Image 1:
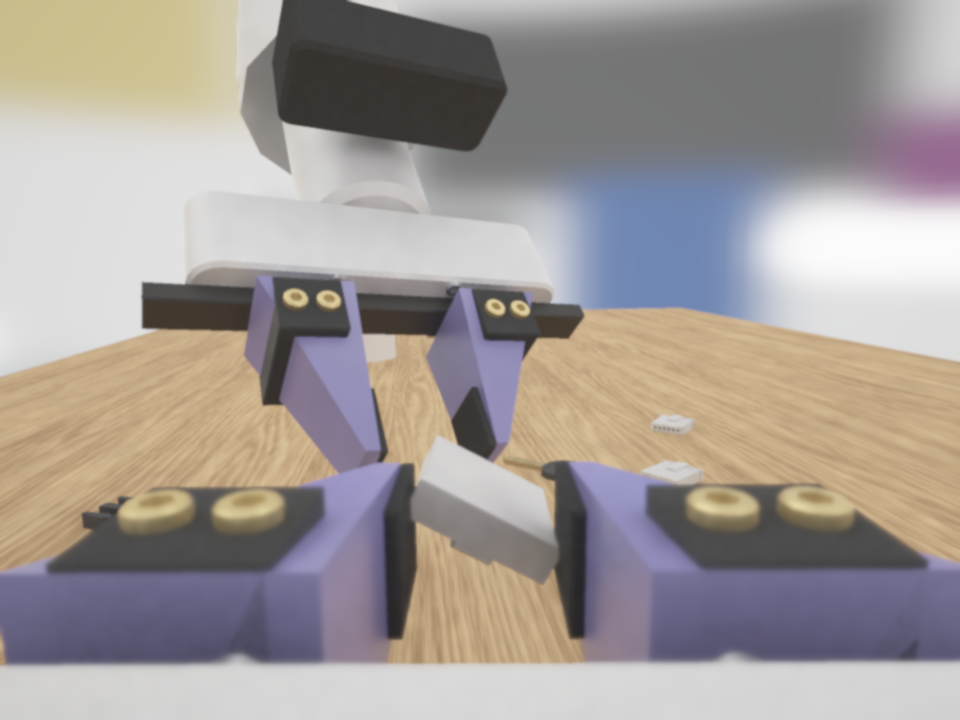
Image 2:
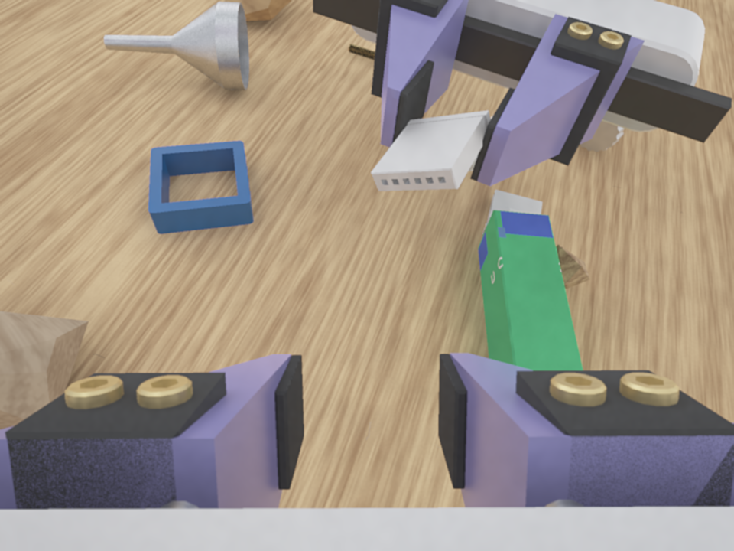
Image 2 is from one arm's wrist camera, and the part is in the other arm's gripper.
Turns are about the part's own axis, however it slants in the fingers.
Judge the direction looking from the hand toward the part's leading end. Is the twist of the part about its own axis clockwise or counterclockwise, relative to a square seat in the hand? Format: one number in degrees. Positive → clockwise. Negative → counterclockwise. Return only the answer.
+28
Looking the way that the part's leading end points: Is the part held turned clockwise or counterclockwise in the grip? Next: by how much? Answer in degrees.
clockwise, 28°
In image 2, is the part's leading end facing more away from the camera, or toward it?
toward
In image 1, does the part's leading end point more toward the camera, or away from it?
away
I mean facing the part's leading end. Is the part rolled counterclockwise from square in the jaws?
yes
